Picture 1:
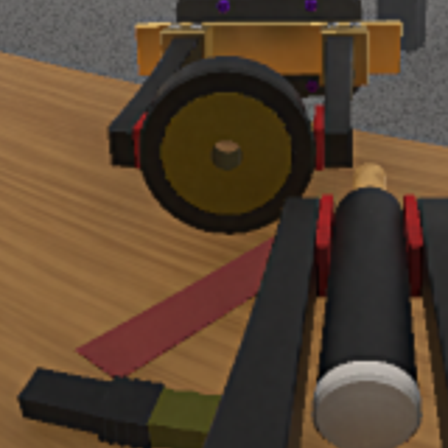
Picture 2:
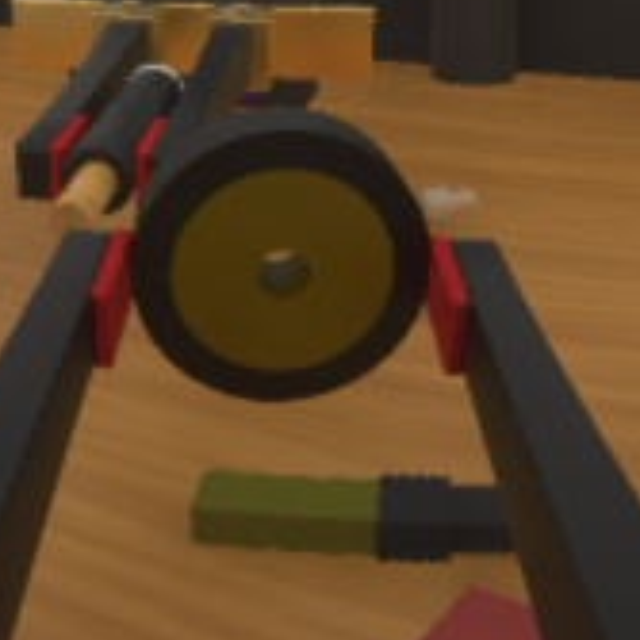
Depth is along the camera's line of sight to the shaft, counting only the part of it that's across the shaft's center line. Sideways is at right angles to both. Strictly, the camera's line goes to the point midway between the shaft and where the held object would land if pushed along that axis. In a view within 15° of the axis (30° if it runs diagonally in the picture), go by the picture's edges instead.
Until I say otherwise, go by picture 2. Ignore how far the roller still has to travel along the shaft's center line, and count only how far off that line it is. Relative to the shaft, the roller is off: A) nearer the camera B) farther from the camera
A
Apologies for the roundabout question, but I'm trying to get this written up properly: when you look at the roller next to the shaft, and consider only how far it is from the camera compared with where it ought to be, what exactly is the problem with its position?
It's too close to the camera
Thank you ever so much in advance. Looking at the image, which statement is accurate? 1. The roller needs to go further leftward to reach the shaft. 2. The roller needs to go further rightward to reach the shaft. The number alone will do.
1
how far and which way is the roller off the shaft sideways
29 mm right
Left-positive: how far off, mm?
-29 mm
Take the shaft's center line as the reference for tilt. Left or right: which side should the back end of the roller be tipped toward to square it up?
Left
